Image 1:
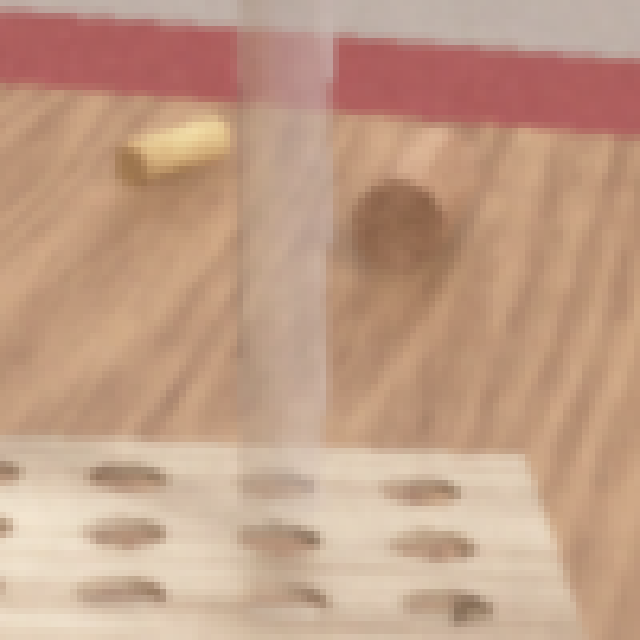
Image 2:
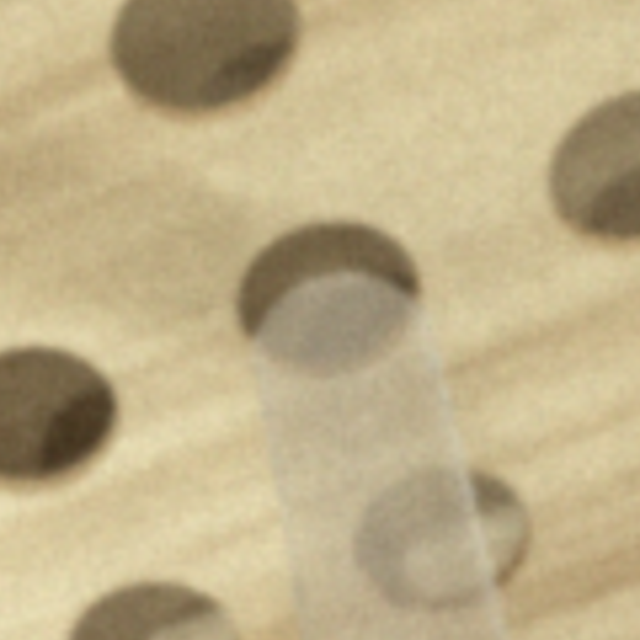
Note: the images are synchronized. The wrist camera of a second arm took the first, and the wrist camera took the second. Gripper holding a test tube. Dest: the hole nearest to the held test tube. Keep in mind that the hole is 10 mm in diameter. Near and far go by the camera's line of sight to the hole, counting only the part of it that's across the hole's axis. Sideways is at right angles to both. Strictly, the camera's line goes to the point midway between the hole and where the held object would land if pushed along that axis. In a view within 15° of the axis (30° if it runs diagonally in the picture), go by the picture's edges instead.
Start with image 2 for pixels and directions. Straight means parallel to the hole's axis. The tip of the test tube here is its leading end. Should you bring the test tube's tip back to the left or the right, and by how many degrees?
The left, 2°
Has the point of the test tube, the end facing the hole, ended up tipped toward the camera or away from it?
Toward the camera
